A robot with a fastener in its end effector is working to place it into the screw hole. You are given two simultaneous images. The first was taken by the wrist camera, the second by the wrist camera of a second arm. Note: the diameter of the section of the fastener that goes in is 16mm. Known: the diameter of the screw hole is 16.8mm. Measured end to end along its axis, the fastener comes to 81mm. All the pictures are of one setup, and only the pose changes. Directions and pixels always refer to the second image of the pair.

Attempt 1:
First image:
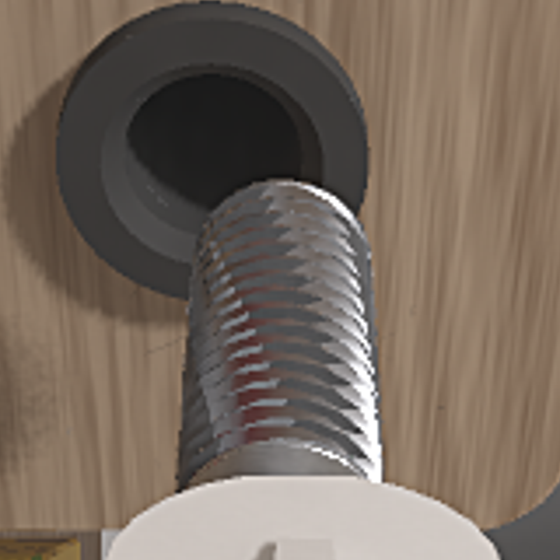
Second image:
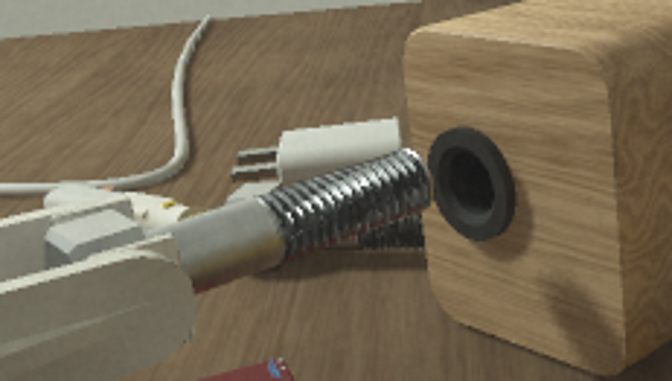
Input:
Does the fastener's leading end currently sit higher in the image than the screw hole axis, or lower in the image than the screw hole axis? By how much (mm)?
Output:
5.9 mm higher
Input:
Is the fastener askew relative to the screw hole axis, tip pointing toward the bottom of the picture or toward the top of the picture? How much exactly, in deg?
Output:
1 degree down
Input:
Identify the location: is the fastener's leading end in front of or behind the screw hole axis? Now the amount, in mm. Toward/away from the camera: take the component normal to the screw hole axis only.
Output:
2.4 mm in front
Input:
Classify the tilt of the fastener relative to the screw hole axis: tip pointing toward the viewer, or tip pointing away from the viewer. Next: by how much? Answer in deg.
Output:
4 degrees toward
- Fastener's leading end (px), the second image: (415, 179)
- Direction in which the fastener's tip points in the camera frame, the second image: [0.72, -0.26, 0.65]

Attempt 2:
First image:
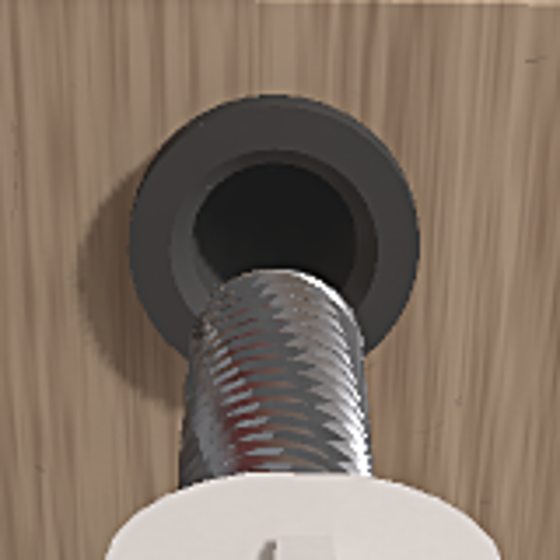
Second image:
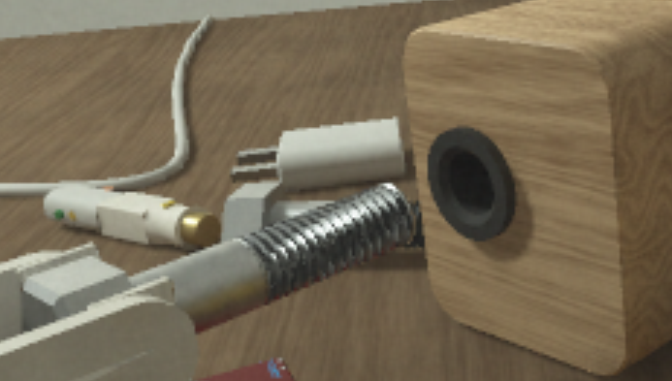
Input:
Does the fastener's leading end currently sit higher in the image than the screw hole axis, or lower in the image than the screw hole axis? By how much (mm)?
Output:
0.0 mm
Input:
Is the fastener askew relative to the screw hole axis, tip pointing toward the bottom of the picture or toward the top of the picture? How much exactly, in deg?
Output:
0 degrees
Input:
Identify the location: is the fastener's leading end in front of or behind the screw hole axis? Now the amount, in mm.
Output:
0.0 mm
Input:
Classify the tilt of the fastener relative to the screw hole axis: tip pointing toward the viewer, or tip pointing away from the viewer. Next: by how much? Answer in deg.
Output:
0 degrees
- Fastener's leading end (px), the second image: (395, 214)
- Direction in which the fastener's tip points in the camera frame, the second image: [0.66, -0.27, 0.70]
